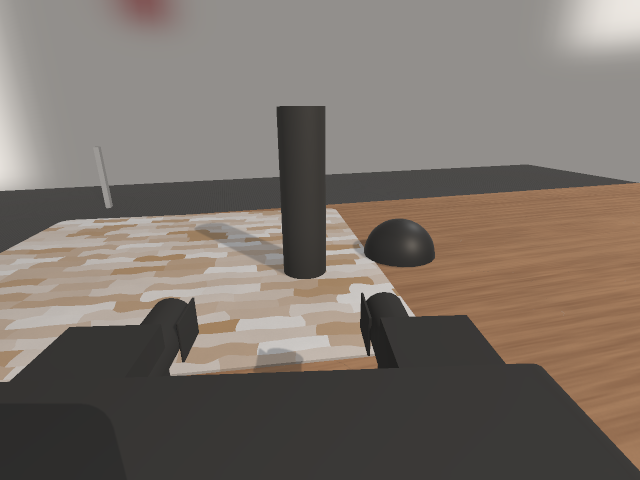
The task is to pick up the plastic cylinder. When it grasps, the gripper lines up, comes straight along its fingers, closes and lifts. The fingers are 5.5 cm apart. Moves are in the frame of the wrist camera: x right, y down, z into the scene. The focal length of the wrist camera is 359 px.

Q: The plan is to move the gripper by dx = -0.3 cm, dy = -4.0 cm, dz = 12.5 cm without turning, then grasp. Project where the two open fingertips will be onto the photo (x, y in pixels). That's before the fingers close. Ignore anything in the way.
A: (255, 217) and (336, 216)

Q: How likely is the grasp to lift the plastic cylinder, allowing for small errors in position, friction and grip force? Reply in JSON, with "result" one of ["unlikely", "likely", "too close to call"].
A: {"result": "too close to call"}

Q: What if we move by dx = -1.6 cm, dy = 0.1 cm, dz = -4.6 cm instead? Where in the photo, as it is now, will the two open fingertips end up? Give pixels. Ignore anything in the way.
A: (40, 365) and (307, 356)

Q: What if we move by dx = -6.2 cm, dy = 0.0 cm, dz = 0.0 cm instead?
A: (11, 315) and (178, 310)
